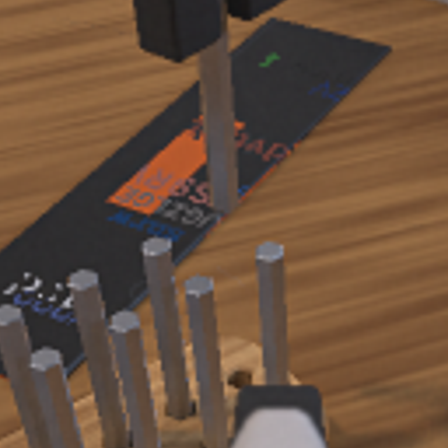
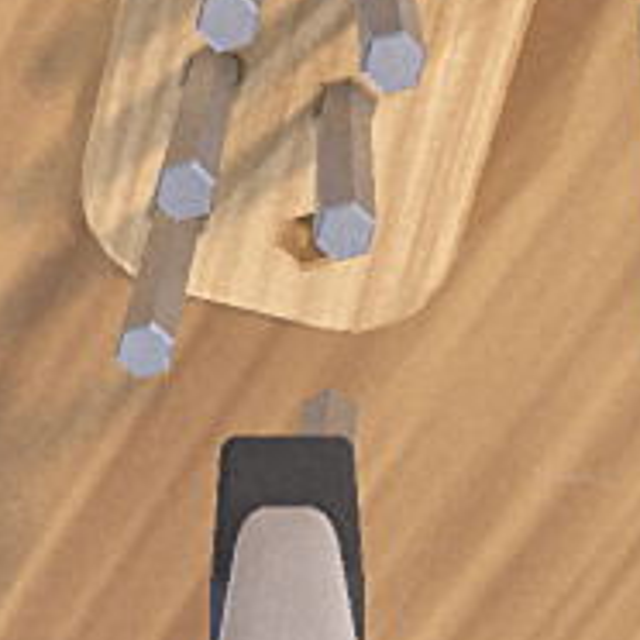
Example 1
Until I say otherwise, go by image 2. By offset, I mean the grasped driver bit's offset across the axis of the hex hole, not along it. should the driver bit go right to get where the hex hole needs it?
no
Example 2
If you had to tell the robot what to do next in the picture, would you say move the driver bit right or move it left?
I'd say move it left.
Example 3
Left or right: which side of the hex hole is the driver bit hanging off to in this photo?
right
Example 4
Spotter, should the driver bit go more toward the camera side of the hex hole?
Yes
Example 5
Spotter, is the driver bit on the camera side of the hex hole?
No
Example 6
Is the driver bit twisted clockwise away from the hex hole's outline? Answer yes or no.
No
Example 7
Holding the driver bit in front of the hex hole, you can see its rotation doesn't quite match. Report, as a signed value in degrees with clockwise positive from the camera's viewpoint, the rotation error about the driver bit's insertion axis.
-15 degrees
